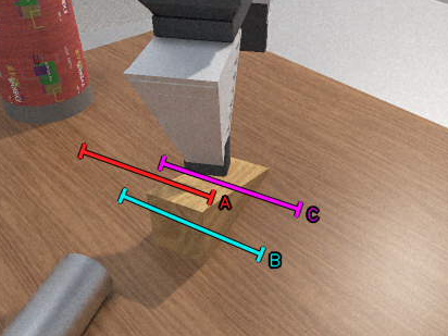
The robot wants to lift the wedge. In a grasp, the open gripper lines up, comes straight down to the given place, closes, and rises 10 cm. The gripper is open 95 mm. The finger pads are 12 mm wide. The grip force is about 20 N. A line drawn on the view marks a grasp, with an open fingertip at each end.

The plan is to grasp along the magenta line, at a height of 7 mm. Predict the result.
It's held firmly, and lifts cleanly.
